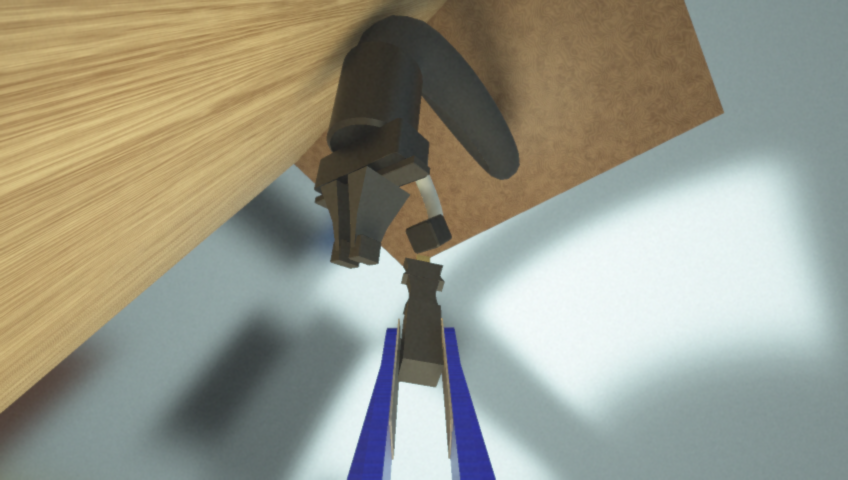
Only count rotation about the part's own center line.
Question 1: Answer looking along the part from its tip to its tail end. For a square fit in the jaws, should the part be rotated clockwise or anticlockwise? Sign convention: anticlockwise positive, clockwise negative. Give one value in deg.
-13
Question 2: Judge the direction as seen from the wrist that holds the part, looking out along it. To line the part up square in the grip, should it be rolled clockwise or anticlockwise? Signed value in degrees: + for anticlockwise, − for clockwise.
13
